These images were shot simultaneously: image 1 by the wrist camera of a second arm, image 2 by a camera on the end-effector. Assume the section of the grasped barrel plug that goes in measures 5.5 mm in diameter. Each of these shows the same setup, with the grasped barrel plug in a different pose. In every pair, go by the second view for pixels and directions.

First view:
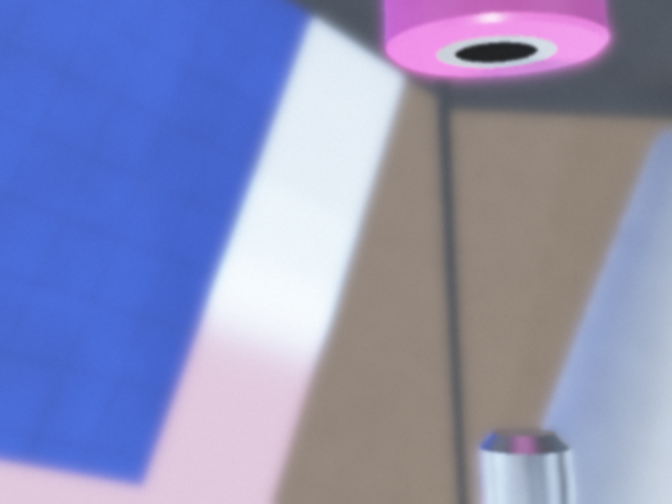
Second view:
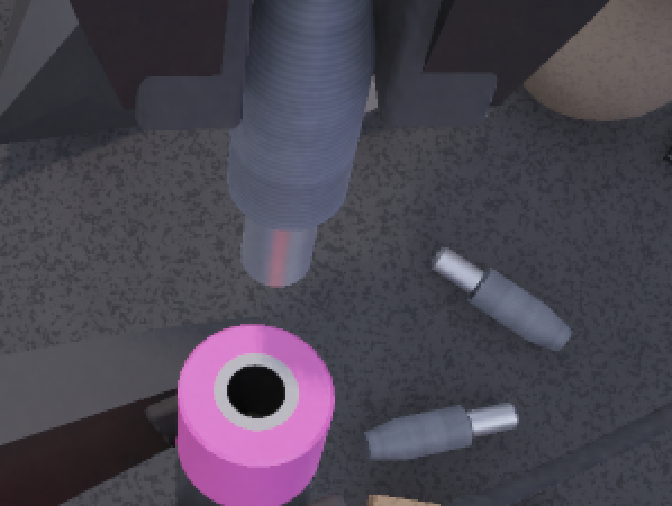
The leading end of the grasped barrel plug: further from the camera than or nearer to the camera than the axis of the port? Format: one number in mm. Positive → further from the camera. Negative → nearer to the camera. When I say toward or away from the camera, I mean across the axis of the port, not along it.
0.0
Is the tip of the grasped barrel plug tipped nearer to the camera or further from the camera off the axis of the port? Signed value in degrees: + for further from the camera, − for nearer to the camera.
0
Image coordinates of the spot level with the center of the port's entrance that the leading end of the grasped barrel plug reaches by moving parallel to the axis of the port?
[256, 391]

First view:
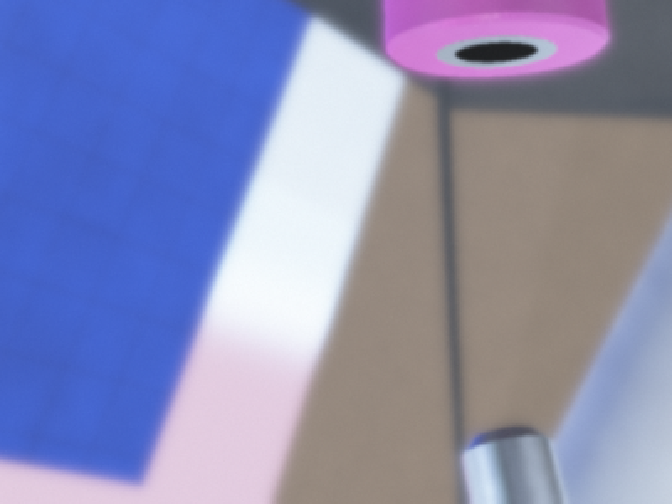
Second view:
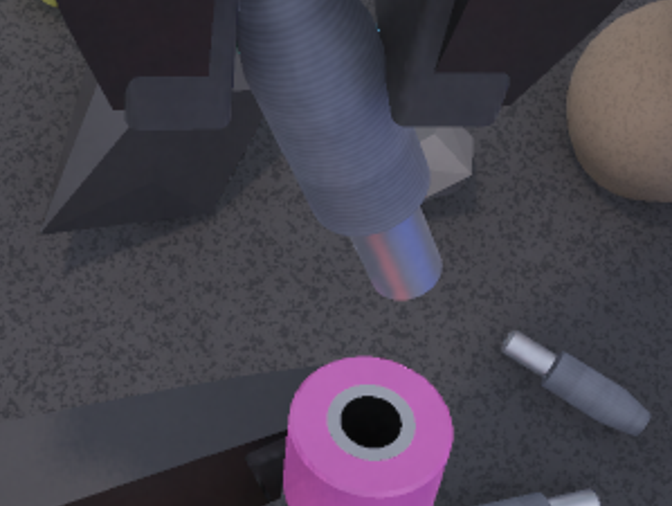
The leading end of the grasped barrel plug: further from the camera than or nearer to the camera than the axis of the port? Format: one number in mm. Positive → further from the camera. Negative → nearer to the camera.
-1.1
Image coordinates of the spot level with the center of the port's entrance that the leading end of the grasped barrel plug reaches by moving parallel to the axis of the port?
[375, 433]

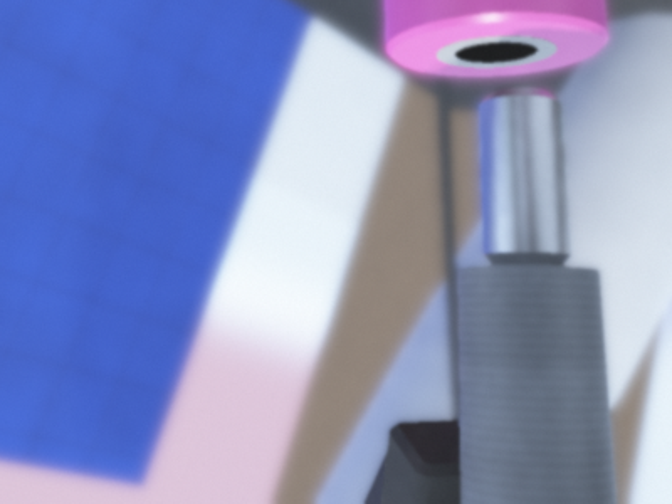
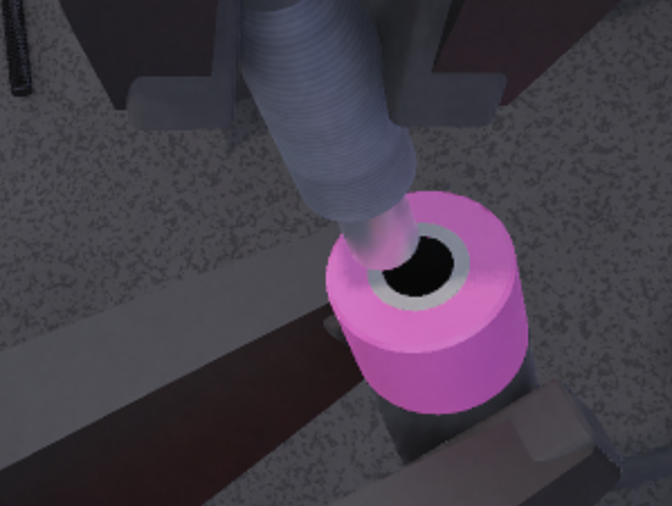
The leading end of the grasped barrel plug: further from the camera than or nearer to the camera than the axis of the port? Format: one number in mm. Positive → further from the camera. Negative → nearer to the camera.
+0.8
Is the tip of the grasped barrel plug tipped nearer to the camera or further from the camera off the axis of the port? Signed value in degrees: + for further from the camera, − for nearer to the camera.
+2
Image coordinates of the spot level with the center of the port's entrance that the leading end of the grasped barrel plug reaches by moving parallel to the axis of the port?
[393, 265]

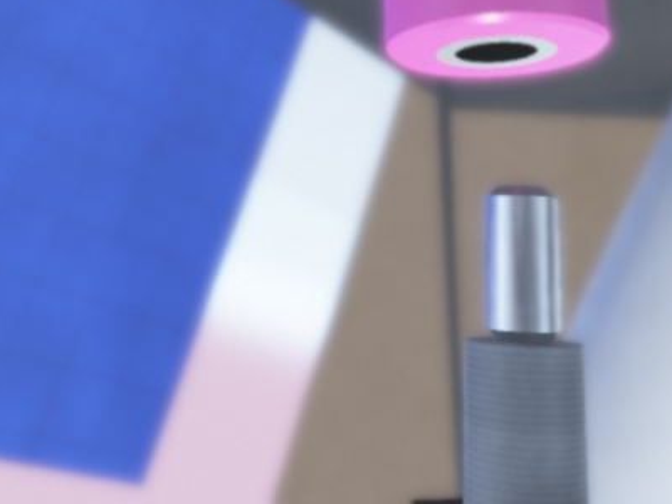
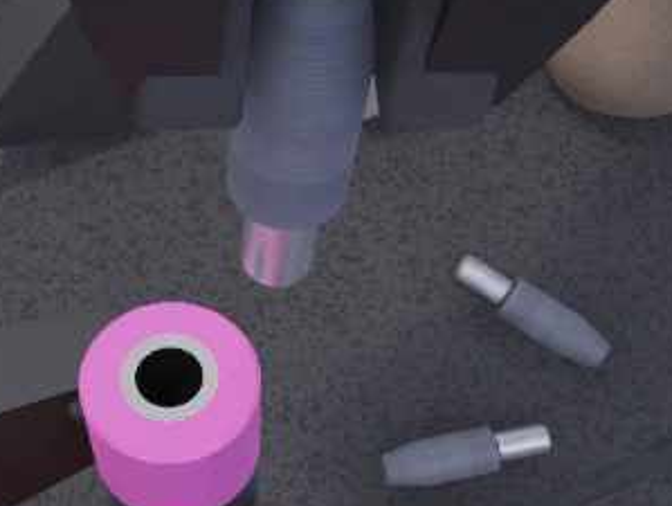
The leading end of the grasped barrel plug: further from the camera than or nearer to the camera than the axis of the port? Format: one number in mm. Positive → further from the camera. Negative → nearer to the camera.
+5.7
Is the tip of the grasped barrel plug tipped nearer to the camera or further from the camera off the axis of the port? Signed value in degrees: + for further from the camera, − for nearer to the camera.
+2
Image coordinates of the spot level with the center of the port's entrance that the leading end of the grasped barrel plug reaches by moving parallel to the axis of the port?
[273, 314]

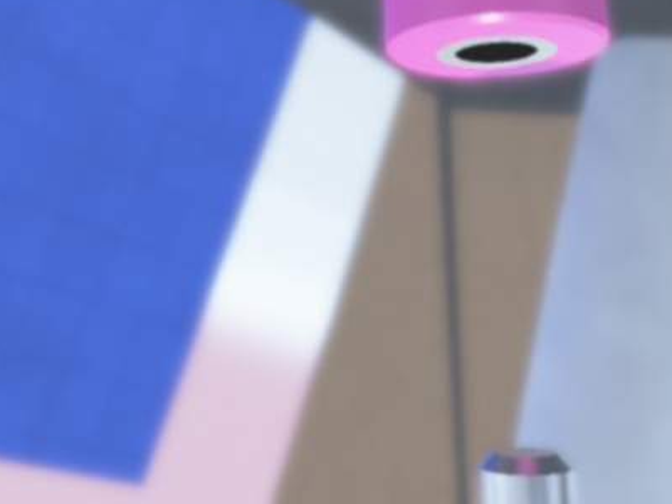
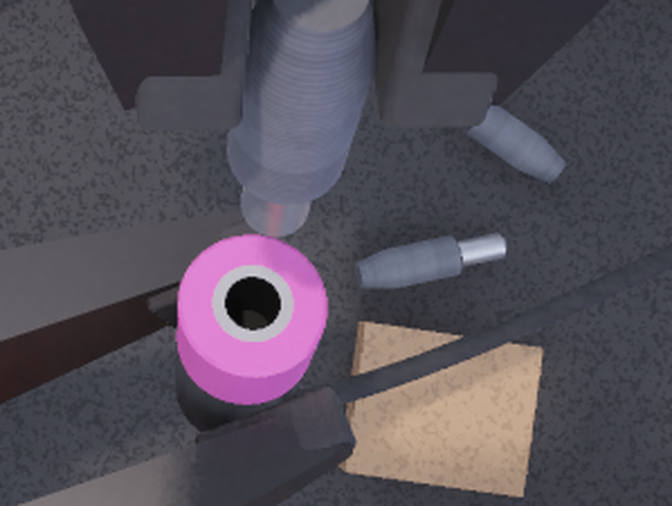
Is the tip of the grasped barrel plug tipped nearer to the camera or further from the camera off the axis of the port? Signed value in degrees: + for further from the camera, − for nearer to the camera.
0
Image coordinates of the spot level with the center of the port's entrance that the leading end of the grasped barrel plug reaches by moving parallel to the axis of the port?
[252, 303]
